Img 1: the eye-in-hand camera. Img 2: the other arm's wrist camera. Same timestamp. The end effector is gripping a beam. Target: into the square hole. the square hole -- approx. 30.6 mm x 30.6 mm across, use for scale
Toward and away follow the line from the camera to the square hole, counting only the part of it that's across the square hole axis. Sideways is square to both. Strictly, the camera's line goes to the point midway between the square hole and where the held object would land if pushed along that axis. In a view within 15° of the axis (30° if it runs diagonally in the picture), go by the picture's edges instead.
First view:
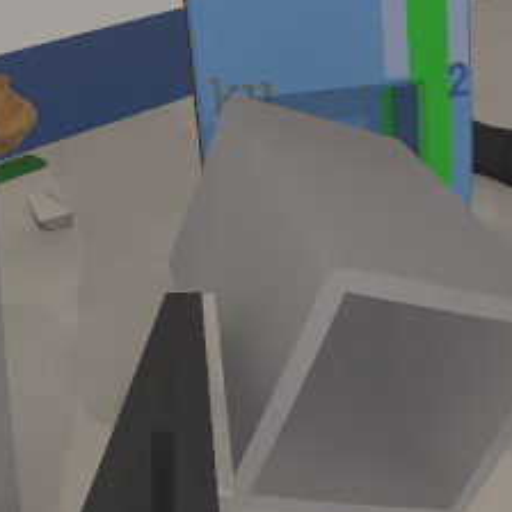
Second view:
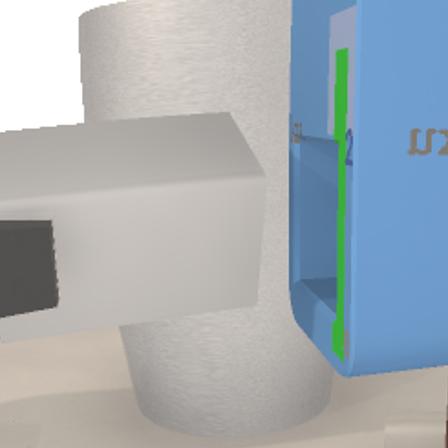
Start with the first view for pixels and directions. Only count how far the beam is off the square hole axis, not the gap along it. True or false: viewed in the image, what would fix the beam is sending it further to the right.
True

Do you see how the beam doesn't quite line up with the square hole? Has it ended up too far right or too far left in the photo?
It's ended up too far left.

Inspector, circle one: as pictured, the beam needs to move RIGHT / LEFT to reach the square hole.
Right

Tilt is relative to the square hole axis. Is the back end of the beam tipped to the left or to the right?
right

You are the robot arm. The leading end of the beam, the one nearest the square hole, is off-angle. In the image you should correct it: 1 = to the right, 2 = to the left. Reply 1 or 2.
1

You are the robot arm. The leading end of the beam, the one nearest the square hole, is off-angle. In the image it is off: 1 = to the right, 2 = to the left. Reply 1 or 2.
2

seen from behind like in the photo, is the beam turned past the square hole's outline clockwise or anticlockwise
clockwise

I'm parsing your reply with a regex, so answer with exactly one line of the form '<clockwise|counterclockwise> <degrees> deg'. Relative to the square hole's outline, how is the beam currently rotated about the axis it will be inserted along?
clockwise 24.0 deg

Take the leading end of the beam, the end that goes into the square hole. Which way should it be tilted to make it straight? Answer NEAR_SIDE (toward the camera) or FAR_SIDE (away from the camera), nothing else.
FAR_SIDE

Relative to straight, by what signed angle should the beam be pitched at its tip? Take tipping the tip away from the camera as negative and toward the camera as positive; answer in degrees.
-4.2°

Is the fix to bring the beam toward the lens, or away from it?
Away from the lens, 5 mm.

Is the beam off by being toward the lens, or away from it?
Toward the lens, 5 mm.

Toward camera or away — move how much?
5 mm away from the camera.

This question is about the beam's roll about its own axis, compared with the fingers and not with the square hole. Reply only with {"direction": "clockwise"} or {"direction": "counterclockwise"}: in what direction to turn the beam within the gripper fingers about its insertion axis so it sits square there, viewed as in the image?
{"direction": "counterclockwise"}
